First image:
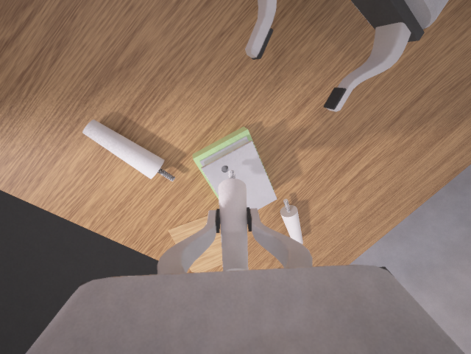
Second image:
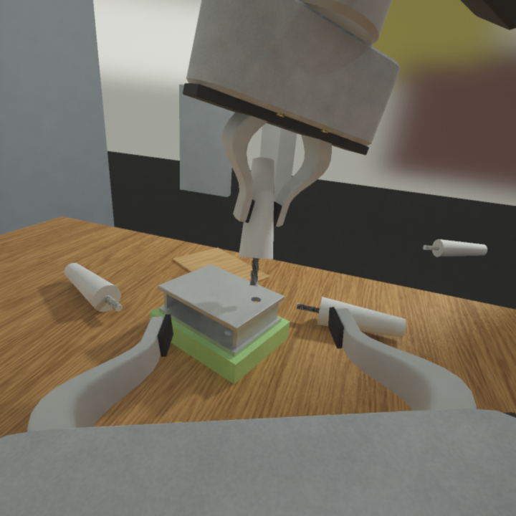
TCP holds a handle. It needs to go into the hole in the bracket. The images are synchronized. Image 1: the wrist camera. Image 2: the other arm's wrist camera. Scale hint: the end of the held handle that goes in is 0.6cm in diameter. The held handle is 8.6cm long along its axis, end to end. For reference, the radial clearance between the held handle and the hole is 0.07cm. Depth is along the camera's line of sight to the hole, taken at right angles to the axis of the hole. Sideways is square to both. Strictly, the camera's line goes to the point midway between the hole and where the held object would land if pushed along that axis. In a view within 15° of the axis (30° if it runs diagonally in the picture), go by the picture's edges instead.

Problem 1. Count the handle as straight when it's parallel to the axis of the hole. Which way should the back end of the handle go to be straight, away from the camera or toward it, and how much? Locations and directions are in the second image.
Toward the camera, 23 degrees.
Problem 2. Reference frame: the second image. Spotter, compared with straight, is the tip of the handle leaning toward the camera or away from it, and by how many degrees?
Toward the camera, 23°
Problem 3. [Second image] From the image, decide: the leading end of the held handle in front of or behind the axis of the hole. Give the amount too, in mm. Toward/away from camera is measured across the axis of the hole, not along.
in front, 3.0 mm
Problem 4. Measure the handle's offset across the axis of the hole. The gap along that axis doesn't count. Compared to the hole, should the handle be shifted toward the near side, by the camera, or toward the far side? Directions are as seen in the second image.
Toward the far side, 3.0 mm.
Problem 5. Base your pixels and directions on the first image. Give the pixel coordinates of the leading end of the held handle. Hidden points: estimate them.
(231, 172)
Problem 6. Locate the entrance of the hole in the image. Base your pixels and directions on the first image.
(225, 169)
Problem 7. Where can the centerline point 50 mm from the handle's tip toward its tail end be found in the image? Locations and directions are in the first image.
(233, 220)
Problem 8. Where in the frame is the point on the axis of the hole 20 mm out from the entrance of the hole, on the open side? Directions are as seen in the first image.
(229, 177)
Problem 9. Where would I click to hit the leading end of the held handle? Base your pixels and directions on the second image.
(253, 285)
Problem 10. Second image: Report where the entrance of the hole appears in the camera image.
(255, 299)
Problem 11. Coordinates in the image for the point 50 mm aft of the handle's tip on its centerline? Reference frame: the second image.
(259, 213)
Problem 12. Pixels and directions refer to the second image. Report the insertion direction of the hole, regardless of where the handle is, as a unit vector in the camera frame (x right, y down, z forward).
[-0.08, 0.91, 0.40]
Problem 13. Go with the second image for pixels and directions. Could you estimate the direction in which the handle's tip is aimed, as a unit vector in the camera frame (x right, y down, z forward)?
[-0.08, 1.00, 0.01]
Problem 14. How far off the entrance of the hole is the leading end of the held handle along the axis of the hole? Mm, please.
12.5 mm
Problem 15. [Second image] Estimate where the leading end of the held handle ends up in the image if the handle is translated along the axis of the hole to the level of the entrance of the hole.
(252, 301)
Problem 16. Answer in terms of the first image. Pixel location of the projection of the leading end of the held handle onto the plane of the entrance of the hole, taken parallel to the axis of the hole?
(228, 167)
